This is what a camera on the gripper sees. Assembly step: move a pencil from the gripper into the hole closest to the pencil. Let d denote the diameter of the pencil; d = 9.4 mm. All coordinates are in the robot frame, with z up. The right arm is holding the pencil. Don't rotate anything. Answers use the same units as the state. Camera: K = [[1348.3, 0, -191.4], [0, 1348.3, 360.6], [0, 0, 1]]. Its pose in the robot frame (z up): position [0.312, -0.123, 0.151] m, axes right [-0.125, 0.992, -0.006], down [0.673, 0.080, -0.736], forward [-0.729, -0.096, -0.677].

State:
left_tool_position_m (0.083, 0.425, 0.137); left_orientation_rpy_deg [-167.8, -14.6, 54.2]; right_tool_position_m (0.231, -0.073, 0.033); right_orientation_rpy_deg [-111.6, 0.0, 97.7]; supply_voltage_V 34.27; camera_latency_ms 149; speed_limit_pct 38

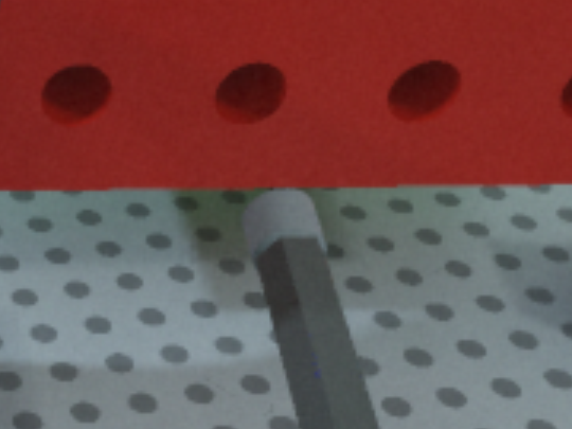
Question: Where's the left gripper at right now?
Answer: (0.083, 0.425, 0.137)
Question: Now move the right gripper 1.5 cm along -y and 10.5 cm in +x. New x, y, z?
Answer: (0.336, -0.088, 0.033)
